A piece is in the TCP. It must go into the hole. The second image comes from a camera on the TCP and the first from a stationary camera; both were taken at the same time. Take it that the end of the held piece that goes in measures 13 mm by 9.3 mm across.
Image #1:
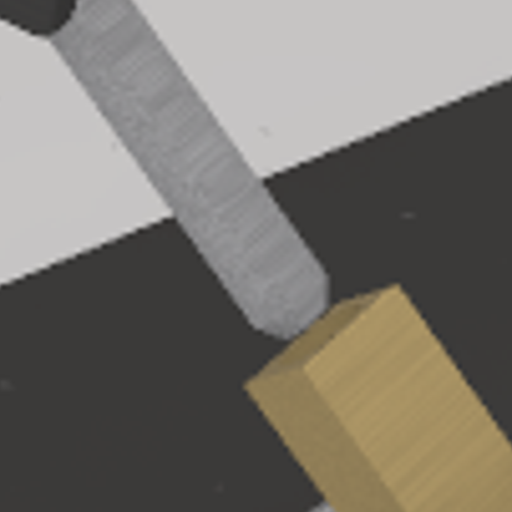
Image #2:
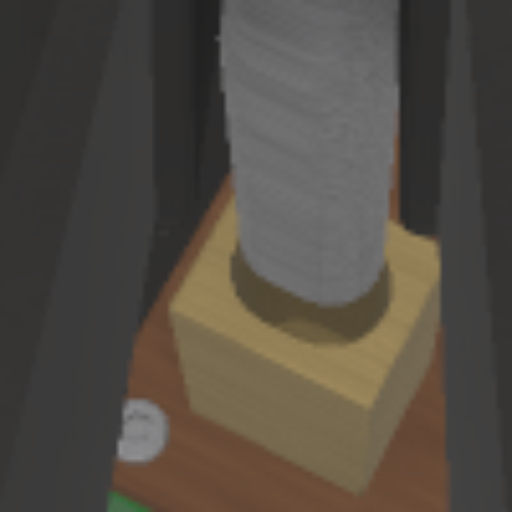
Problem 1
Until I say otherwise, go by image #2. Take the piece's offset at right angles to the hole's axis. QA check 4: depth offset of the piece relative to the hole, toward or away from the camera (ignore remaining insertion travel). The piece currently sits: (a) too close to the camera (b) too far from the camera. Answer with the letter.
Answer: b
